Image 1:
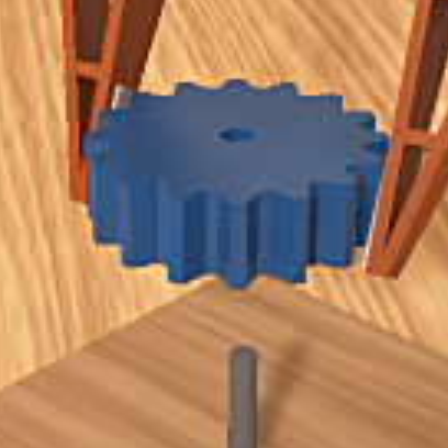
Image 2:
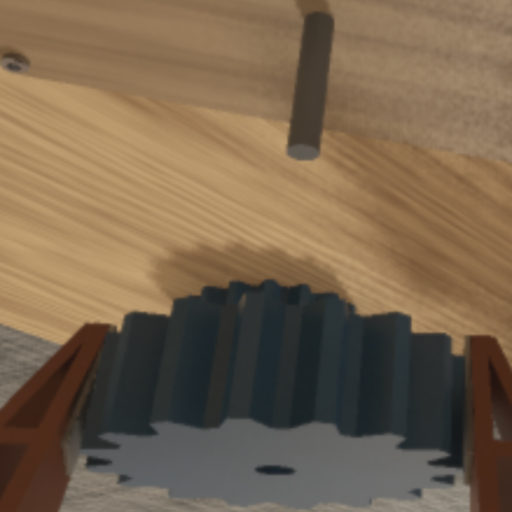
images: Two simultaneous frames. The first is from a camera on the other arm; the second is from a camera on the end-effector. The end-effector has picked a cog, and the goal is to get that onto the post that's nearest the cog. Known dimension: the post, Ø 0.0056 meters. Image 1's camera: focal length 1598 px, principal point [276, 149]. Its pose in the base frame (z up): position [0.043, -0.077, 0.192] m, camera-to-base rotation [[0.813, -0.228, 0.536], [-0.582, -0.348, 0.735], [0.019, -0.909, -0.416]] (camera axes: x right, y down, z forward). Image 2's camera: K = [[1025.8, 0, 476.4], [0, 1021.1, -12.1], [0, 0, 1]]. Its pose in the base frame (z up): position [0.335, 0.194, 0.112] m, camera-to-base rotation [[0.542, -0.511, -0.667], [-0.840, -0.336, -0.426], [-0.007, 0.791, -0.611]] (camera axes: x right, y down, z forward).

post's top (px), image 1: [243, 353]
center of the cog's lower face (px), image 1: [236, 215]
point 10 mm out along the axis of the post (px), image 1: [243, 307]
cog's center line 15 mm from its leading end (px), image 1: [237, 139]
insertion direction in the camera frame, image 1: [-0.02, 0.91, 0.42]
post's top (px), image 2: [302, 152]
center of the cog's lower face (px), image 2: [288, 358]
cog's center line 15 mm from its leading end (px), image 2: [275, 464]
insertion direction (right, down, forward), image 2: [0.01, -0.79, 0.61]
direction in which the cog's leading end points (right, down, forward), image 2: [0.01, -0.79, 0.61]
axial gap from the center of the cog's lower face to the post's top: 32 mm
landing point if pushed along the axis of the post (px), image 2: [310, 168]
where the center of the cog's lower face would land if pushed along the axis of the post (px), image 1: [235, 368]
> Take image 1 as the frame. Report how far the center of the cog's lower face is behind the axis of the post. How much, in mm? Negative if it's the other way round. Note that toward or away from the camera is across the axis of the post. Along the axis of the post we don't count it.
-5
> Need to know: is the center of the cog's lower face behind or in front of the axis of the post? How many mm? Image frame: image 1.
in front, 5 mm
